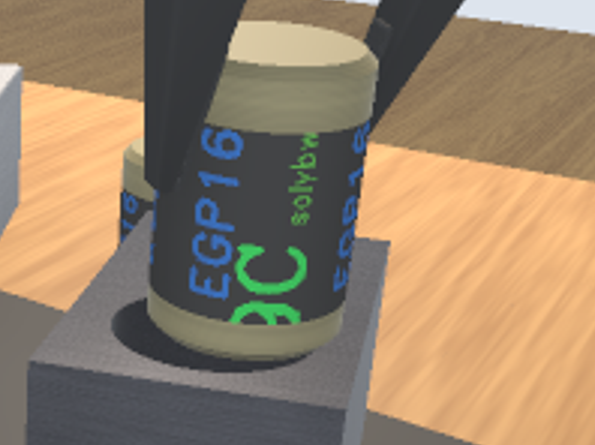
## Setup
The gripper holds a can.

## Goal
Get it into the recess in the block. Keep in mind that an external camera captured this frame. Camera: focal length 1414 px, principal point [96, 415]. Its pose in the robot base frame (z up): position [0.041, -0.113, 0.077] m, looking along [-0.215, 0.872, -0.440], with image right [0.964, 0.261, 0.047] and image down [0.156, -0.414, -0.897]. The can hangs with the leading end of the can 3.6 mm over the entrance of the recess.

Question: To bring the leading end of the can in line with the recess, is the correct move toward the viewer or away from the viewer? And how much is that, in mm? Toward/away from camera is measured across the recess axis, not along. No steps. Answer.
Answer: 4.2 mm away
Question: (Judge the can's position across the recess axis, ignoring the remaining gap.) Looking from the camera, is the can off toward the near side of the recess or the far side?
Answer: Near side
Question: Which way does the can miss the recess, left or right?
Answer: right
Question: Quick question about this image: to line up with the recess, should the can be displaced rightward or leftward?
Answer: It should be displaced leftward.
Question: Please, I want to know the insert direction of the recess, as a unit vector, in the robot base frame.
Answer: [0.00, 0.00, -1.00]
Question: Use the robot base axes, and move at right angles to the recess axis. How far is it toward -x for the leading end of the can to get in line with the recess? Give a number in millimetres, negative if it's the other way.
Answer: +5.7
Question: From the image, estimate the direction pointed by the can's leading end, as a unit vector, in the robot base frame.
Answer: [-0.01, 0.03, -1.00]
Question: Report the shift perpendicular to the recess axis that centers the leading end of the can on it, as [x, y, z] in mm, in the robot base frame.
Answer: [-5.7, 3.4, 0.0]
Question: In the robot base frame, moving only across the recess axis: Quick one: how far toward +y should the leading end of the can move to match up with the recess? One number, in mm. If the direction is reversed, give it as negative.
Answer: +3.4
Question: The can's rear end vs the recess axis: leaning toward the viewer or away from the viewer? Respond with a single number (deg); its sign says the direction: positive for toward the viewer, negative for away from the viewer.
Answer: +2
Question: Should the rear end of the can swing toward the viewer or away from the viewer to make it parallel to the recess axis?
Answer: Away
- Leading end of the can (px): [242, 322]
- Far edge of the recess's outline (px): [218, 293]
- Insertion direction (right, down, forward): [-0.05, 0.90, 0.44]
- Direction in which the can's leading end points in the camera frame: [-0.05, 0.88, 0.47]
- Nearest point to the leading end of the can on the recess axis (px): [215, 311]
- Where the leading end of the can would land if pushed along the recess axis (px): [240, 341]
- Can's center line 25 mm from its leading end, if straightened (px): [256, 189]
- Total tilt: 2 degrees
